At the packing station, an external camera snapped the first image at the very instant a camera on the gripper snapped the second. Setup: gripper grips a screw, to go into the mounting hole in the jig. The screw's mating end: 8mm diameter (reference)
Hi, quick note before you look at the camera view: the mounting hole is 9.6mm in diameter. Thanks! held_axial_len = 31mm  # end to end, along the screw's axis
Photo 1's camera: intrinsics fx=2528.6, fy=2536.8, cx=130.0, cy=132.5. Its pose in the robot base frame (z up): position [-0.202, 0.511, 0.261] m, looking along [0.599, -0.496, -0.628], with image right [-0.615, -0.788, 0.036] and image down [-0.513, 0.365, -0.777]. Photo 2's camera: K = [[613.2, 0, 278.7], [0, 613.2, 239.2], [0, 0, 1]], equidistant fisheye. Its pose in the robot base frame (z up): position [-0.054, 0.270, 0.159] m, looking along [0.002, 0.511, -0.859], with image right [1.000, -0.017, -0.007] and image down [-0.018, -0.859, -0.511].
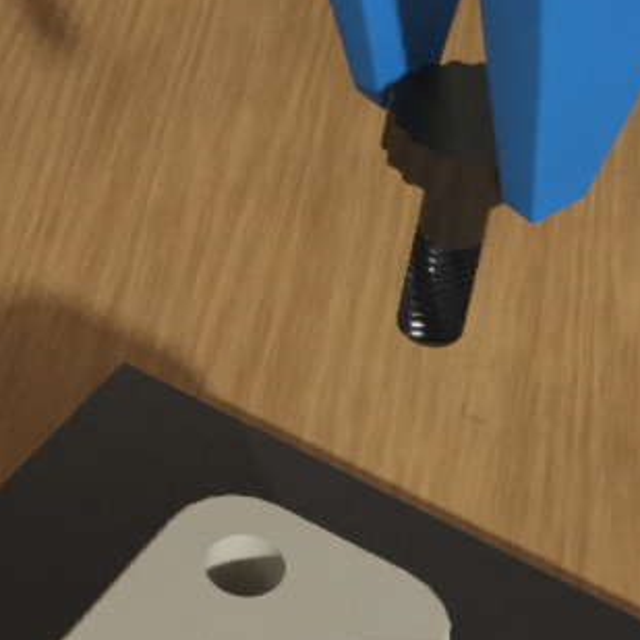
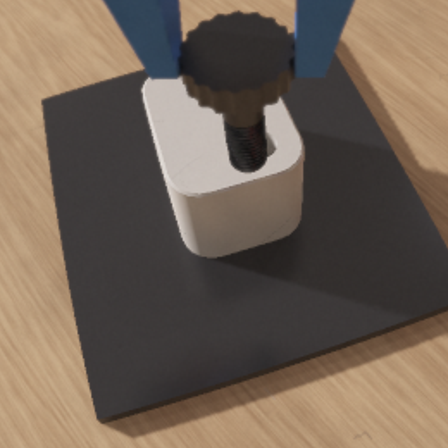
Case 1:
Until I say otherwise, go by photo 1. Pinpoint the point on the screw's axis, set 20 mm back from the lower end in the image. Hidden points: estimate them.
(459, 191)
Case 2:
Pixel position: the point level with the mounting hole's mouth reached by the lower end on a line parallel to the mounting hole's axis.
(406, 480)
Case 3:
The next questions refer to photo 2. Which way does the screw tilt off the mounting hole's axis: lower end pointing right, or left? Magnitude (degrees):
Right, 1 degree
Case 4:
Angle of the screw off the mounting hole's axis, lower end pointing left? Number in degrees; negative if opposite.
-1
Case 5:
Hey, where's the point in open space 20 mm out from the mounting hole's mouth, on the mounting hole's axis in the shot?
(256, 90)
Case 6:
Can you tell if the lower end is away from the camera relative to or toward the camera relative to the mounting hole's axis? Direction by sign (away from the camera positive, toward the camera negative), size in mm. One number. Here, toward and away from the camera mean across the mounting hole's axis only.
-25
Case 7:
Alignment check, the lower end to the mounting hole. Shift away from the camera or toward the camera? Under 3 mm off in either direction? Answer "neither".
Away
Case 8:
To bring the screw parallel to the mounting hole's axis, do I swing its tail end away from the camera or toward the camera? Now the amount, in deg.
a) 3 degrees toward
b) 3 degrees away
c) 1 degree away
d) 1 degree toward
b
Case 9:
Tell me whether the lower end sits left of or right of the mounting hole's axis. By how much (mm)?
Left, 3 mm
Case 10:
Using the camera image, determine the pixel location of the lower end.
(248, 157)
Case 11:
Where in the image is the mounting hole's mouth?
(258, 144)
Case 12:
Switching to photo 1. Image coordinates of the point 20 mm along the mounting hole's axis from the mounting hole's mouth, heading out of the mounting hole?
(256, 445)
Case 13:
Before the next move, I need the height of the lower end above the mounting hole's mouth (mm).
26 mm
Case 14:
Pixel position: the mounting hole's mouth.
(245, 565)
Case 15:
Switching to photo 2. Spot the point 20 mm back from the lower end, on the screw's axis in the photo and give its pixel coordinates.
(241, 92)
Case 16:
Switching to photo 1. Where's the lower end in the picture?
(429, 326)
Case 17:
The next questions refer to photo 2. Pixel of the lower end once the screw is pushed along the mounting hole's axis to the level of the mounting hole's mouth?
(253, 225)
